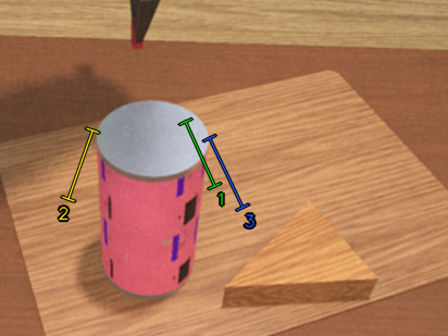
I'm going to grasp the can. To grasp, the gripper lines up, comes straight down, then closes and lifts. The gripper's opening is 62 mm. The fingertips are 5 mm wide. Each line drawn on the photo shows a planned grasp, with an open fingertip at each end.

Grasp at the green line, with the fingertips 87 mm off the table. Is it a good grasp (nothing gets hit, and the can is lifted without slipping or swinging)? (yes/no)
no
